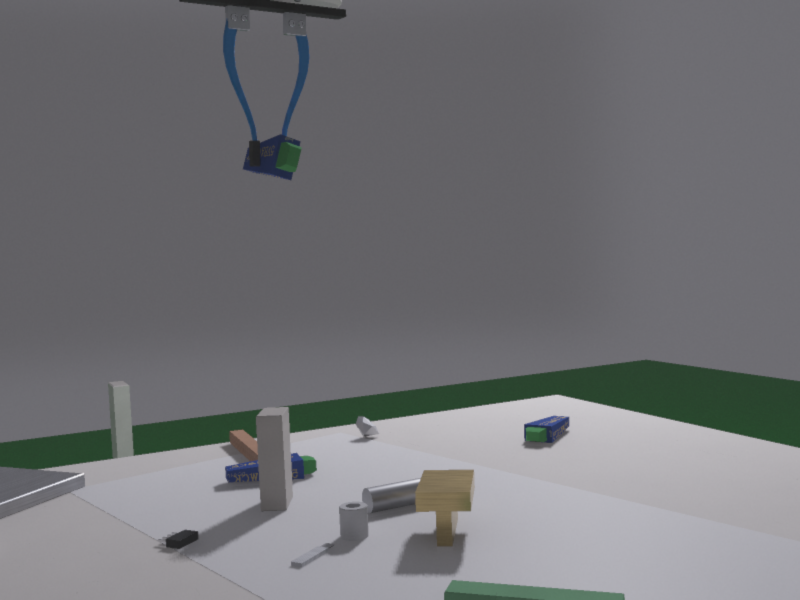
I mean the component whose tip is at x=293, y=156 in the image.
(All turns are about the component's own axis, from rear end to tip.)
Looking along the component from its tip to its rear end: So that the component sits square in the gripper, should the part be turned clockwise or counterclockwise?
counterclockwise

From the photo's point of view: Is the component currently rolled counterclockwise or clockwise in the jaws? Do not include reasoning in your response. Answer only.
clockwise
